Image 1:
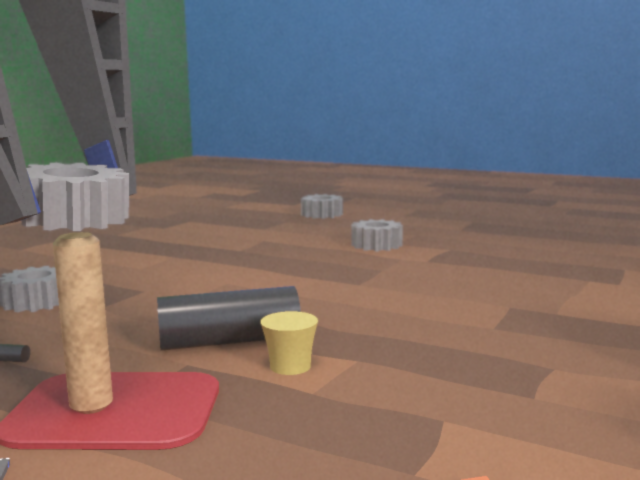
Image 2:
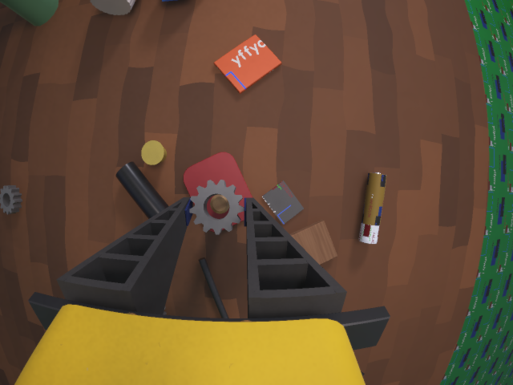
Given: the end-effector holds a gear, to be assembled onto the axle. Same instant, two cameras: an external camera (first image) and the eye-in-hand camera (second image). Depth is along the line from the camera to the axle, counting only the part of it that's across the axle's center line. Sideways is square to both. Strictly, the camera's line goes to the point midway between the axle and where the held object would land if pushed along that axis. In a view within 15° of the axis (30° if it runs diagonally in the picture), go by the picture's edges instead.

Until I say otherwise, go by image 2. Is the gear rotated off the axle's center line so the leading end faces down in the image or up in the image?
down
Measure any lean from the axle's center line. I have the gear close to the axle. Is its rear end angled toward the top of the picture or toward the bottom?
Top
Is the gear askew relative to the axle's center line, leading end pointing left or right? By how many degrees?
0°
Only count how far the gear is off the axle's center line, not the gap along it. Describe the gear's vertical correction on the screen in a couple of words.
Move it up
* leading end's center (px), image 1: (71, 216)
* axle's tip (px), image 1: (75, 235)
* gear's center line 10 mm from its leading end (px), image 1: (71, 184)
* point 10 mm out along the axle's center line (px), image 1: (72, 203)
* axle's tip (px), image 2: (219, 204)
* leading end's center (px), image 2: (218, 206)
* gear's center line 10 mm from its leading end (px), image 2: (217, 206)
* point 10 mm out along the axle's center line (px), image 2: (218, 205)
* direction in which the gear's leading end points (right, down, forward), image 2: [-0.05, 0.07, 1.00]
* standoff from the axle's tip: 5.6 mm
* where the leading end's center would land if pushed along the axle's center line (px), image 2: (219, 205)
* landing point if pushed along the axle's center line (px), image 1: (73, 235)
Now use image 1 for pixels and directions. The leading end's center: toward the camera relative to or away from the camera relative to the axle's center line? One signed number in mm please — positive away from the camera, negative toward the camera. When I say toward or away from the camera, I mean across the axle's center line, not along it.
+1.0
